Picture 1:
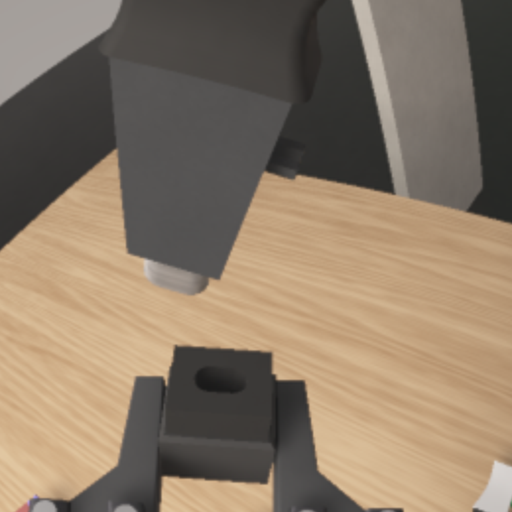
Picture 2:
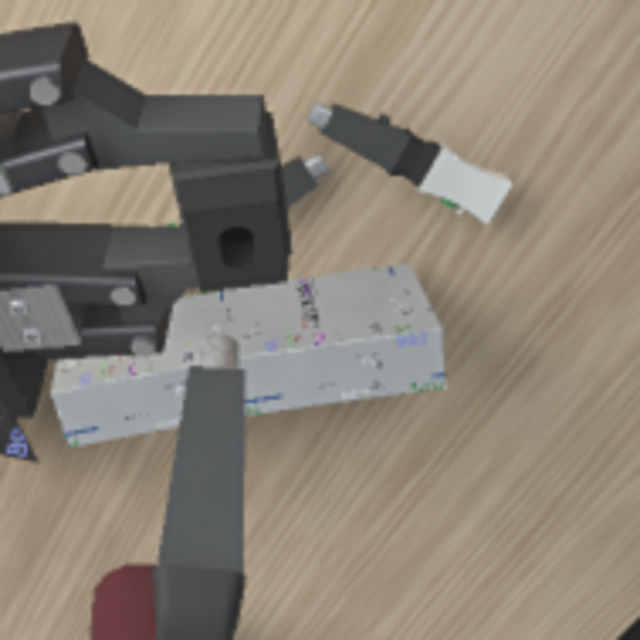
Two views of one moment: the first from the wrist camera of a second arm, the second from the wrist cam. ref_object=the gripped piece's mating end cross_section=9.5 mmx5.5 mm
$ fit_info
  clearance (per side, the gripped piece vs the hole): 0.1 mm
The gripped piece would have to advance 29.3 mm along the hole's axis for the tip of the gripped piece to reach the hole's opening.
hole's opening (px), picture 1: [221, 379]
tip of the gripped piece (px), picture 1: [176, 276]
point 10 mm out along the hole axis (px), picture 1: [222, 344]
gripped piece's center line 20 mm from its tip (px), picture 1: [192, 176]
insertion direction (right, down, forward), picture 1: [-0.02, 0.58, 0.81]
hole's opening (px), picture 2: [237, 248]
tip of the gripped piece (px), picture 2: [219, 351]
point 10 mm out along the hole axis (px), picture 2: [242, 289]
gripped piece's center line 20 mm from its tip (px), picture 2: [208, 473]
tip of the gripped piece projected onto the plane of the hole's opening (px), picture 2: [208, 221]
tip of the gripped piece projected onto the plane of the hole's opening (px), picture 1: [181, 394]

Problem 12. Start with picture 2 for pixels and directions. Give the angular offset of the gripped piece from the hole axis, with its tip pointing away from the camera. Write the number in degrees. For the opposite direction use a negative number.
-8

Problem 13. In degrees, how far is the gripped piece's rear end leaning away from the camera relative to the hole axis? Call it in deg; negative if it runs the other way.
8

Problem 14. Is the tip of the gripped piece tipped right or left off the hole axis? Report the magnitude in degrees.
8° right

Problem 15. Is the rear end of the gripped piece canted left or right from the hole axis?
left

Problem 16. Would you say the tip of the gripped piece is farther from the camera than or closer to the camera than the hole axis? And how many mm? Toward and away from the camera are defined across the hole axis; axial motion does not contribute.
6.6 mm closer
